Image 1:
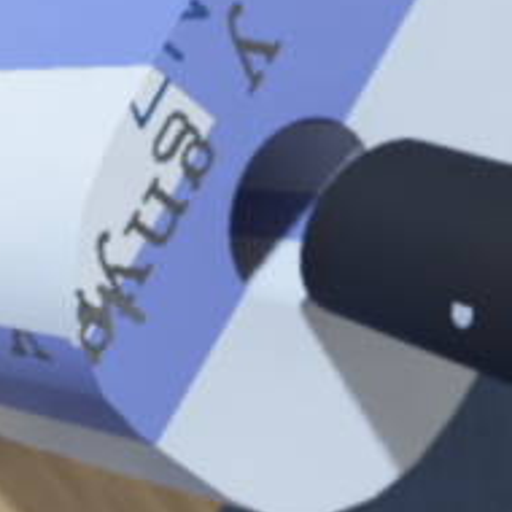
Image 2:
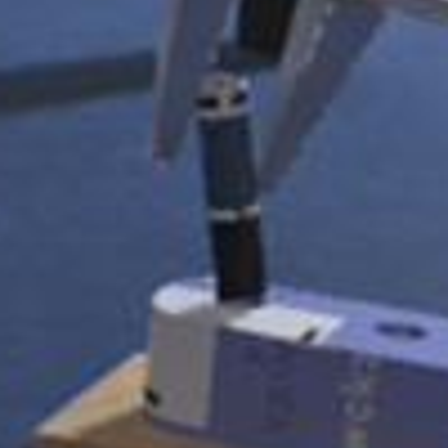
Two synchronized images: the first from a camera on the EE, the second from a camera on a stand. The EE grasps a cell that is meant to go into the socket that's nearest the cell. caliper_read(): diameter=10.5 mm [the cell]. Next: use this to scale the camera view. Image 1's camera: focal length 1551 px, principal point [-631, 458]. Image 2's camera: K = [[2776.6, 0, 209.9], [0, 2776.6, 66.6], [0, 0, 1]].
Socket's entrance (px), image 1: [304, 213]
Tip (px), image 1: [370, 226]
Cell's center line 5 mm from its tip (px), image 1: [446, 251]
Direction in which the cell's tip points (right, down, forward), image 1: [-0.27, -0.41, 0.87]
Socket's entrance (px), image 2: [241, 300]
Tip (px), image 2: [242, 293]
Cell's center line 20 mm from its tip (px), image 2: [231, 198]
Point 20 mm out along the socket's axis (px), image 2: [251, 205]
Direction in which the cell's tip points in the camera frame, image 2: [0.11, 0.97, 0.22]
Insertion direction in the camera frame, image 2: [-0.10, 0.98, 0.19]
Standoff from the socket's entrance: 2.2 mm
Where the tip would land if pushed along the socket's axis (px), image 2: [241, 304]
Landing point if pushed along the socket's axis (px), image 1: [337, 223]

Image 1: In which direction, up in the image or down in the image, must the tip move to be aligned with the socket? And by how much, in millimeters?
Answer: 0.4 mm up

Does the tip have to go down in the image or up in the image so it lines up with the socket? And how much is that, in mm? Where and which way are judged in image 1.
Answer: 0.4 mm up

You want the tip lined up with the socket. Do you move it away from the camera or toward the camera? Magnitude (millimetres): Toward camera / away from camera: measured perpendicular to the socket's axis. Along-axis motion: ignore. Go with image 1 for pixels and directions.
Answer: 2.7 mm toward

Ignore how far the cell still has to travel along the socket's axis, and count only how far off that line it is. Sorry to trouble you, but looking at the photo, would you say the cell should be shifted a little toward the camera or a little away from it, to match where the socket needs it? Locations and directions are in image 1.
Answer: toward

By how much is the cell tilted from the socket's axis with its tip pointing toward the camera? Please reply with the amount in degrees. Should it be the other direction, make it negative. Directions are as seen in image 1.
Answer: -1

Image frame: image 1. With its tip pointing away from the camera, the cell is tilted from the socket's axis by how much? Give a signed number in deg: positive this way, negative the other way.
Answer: 1

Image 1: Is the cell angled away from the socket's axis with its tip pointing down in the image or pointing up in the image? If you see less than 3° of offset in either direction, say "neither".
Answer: Up

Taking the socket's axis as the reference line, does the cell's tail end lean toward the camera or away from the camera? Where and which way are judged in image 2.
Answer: Toward

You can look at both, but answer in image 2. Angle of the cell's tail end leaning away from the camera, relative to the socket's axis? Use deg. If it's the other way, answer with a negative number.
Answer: -2
